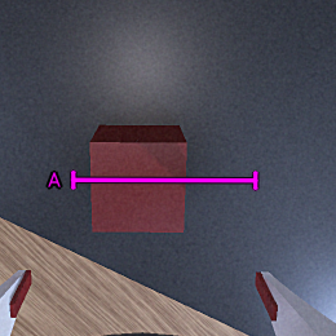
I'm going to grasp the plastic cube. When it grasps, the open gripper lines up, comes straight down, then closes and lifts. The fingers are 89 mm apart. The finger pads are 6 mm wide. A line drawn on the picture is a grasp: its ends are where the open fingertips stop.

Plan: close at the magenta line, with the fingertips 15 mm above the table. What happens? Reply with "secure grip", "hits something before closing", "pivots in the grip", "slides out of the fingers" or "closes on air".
secure grip
